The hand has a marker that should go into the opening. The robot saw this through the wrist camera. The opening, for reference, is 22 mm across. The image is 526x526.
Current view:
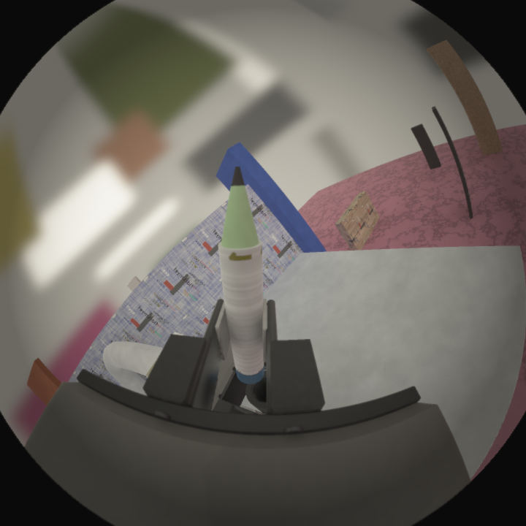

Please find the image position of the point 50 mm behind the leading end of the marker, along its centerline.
(244, 315)
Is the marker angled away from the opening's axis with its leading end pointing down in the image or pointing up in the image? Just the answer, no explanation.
down
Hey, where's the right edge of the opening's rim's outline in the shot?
(281, 386)
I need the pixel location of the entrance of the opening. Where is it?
(266, 388)
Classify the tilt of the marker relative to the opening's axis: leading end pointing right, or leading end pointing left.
left
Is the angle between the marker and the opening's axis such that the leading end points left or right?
left
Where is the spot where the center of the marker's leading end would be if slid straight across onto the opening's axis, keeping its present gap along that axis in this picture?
(254, 374)
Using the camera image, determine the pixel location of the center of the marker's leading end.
(250, 373)
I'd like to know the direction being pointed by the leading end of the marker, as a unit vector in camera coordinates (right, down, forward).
[0.01, 0.92, 0.38]
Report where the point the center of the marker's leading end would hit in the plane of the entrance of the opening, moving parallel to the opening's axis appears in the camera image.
(262, 388)
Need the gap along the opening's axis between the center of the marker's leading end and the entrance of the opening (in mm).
26.2 mm
